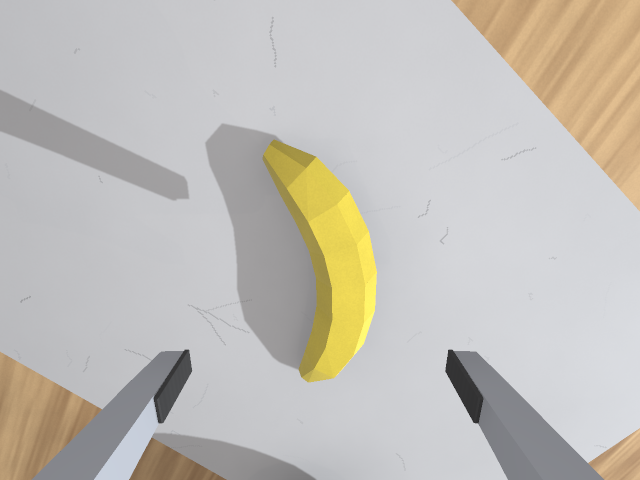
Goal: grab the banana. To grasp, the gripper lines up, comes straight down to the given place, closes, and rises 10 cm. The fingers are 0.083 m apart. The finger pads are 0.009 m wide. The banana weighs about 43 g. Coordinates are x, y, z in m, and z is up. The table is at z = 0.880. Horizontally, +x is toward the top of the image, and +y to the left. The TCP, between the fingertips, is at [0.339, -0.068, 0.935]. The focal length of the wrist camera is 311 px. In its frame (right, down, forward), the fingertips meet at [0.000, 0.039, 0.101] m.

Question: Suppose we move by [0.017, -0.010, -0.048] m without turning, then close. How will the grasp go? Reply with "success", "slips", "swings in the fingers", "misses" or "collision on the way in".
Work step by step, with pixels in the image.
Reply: Open fingertips: [250, 258] and [431, 258]
Their height above the table: 0.007 m
Way in: clear.
The fingers overlap it by 0.017 m from their tips.
Width at the pads: 0.029 m
Once gripped, the pads press on it about 15° from head-on.
Weight: about 43 g
Center of mass: [332, 275], 0.008 m horizontally from the middle of where it's gripped
The pads can hold that.
Answer: success

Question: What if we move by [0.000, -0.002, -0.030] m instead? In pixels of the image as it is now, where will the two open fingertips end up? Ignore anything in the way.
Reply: [224, 311] and [423, 311]
